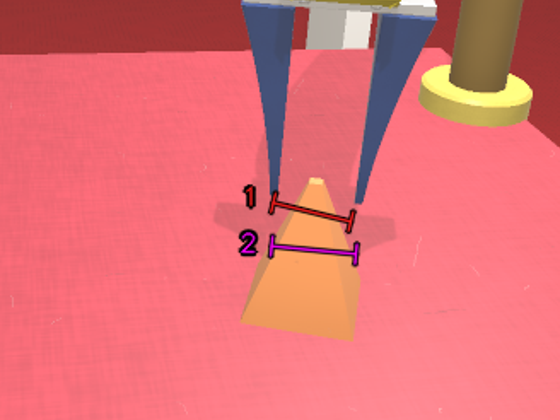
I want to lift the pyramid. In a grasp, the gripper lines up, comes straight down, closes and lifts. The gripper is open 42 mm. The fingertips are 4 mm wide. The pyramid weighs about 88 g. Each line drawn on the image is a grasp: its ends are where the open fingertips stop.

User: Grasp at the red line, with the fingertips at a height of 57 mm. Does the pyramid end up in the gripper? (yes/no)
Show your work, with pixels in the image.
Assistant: Open fingertips: (273, 202) and (350, 221)
Way in: clear.
The fingers overlap it by 17 mm from their tips.
Width at the pads: 18 mm
Once gripped, the pads press on it about 20° from head-on.
Weight: about 88 g
Center of mass: (306, 268), 3 mm horizontally from the middle of where it's gripped
The pads can hold that.
Answer: yes
